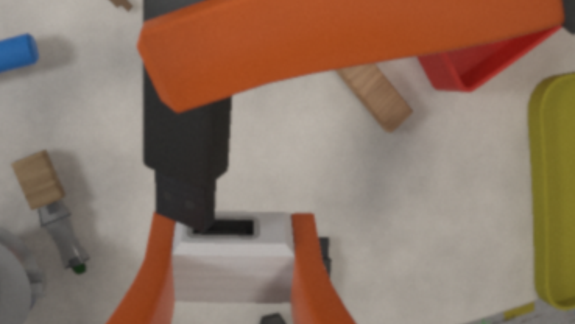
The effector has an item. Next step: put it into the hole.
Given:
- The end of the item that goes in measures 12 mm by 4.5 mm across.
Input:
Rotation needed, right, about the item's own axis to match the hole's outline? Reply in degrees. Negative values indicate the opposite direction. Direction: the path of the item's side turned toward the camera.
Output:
30
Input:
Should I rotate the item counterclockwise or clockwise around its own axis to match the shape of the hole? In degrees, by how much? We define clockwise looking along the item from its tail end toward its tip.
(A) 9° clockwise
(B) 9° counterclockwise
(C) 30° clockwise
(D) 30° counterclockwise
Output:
D
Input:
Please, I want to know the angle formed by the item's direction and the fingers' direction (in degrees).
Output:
67
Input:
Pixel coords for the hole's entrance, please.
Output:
(223, 227)
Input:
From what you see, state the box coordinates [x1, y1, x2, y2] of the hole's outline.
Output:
[191, 218, 254, 235]
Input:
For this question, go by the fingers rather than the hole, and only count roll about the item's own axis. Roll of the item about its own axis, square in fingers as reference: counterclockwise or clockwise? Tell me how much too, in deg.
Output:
30° clockwise
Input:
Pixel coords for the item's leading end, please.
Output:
(184, 218)
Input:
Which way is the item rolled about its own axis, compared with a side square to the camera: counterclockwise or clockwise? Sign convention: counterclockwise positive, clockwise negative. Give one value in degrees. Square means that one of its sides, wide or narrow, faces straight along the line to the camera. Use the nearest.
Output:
-34
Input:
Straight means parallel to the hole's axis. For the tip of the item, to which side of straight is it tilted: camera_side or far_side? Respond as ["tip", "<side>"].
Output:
["tip", "camera_side"]
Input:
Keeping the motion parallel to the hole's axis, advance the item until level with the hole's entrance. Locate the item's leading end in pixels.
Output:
(185, 229)
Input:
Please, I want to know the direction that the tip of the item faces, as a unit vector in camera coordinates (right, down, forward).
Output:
[-0.06, 0.95, 0.32]
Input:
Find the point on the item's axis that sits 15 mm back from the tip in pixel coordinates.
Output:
(185, 155)
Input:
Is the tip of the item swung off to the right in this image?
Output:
No.
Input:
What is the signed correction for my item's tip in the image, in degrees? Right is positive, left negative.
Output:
2°
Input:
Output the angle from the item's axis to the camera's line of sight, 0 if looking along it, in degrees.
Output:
55
